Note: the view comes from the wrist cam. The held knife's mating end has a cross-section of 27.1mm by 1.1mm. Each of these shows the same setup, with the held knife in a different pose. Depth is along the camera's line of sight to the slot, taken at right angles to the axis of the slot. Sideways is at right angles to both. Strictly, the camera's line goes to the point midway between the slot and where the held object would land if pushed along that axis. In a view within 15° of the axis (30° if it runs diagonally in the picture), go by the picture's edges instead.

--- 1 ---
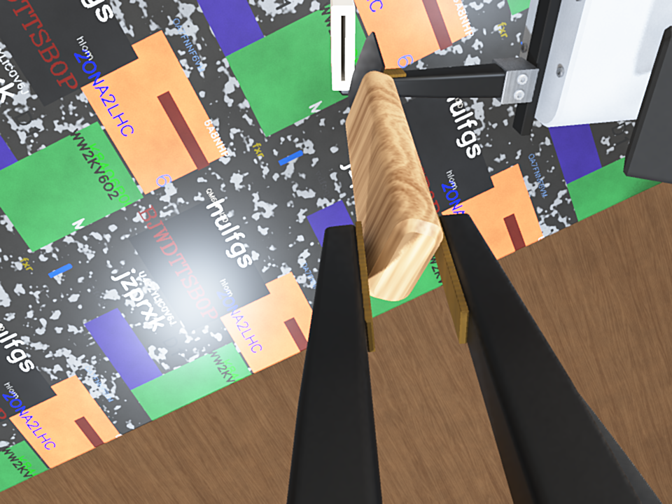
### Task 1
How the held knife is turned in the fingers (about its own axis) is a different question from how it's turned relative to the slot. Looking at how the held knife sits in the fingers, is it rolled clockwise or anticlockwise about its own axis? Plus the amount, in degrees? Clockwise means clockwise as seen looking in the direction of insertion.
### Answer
clockwise, 26°

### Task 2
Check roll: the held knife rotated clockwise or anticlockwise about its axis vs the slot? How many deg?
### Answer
clockwise, 20°

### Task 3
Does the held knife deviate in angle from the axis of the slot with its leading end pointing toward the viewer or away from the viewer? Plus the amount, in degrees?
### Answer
toward, 1°
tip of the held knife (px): (359, 57)
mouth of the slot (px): (343, 50)

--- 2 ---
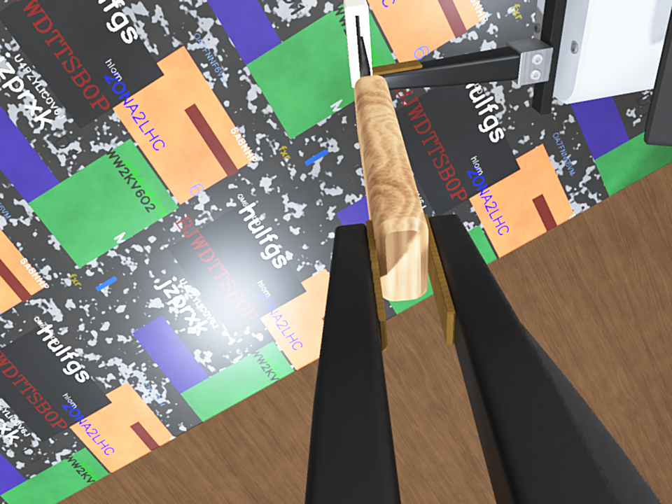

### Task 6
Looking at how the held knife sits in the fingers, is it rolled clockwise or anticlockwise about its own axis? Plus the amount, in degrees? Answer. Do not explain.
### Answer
0°

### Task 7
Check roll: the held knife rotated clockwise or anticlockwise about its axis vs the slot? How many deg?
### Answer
0°

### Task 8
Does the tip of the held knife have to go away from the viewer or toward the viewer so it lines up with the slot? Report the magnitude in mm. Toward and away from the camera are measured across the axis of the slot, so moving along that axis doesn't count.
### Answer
0.0 mm

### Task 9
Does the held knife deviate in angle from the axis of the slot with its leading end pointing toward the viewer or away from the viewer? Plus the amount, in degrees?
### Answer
0°
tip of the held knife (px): (362, 63)
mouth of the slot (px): (359, 48)

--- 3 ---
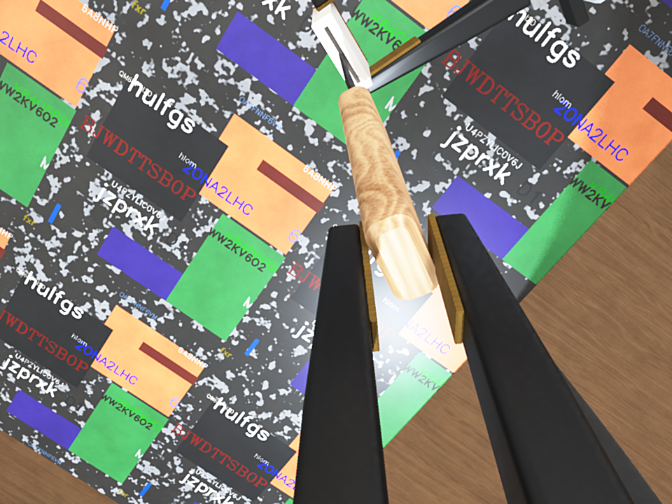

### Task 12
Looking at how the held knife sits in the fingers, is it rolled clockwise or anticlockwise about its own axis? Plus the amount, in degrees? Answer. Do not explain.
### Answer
anticlockwise, 19°

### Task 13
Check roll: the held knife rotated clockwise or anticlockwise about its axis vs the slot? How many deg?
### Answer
clockwise, 7°

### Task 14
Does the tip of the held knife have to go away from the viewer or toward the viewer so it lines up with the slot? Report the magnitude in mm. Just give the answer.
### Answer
toward, 6.6 mm

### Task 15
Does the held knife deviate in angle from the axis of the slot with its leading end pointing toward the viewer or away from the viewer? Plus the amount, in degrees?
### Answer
away, 1°
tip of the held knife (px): (351, 77)
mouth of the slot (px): (342, 56)

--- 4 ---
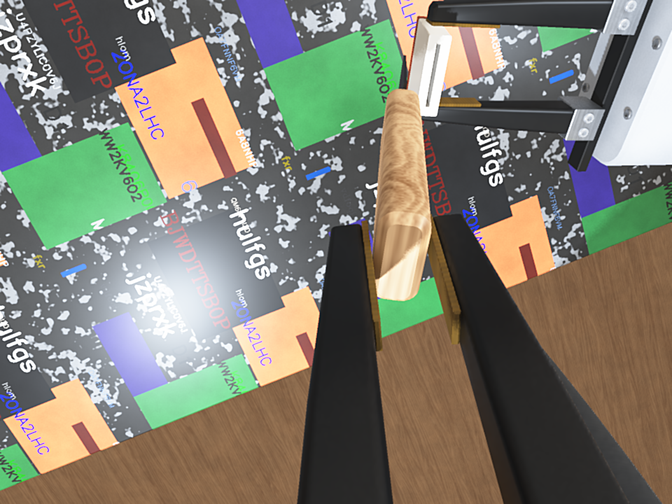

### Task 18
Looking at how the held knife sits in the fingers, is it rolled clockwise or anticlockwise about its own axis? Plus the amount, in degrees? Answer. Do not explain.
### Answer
clockwise, 11°

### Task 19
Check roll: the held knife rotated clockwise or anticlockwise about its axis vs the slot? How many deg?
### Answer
0°

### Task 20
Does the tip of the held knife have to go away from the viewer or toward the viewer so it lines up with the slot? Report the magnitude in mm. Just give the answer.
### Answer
away, 8.0 mm

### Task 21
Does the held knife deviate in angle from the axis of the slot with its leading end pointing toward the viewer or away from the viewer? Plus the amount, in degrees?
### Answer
away, 6°
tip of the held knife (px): (399, 82)
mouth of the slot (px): (433, 77)

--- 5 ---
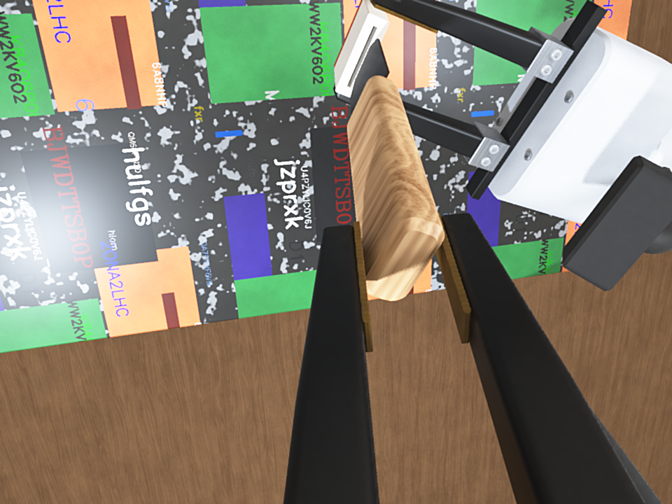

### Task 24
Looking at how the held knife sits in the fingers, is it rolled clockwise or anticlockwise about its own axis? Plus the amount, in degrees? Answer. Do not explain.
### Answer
clockwise, 29°

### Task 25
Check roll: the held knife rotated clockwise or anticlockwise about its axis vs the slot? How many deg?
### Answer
0°

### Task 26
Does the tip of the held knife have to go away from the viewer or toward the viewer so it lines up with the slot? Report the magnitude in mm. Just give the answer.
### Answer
0.0 mm

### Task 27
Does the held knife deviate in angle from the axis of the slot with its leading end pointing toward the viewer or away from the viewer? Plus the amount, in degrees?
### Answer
0°
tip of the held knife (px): (362, 63)
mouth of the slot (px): (361, 58)

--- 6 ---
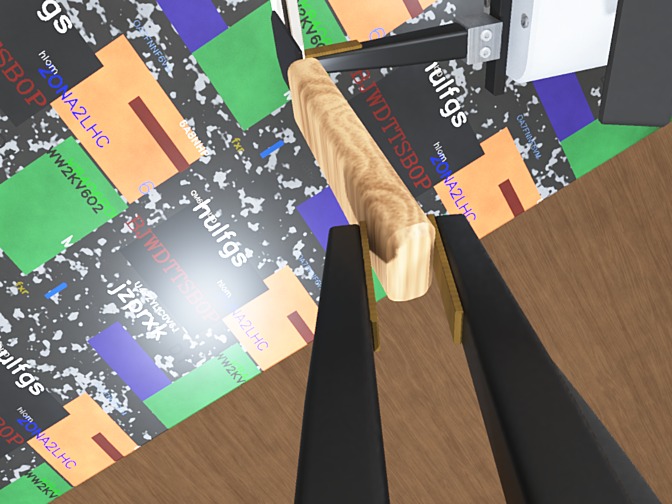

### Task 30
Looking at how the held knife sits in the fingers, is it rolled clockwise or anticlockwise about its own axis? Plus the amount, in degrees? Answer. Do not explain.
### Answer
clockwise, 1°

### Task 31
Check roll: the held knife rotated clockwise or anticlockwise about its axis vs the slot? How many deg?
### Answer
clockwise, 1°

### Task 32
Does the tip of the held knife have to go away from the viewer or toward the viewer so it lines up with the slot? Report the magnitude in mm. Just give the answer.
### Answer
toward, 2.0 mm

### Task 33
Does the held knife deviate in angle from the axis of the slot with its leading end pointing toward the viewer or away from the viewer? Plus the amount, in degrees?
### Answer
toward, 4°
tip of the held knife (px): (274, 38)
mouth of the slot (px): (287, 27)

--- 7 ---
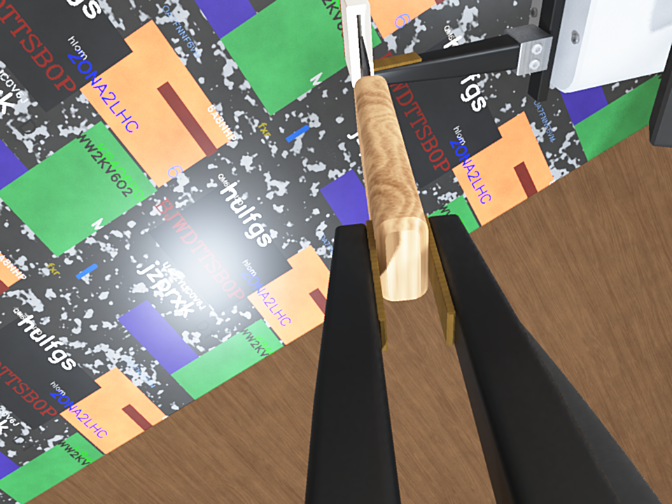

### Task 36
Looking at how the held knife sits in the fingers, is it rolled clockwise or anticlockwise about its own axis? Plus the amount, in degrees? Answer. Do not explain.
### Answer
0°

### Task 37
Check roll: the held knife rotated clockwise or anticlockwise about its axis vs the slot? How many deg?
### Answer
0°

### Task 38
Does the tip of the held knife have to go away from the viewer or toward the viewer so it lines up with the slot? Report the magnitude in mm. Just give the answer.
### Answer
toward, 1.8 mm

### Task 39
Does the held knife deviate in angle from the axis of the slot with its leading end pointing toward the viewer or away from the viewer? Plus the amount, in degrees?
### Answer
away, 7°
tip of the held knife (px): (362, 63)
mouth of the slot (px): (361, 48)
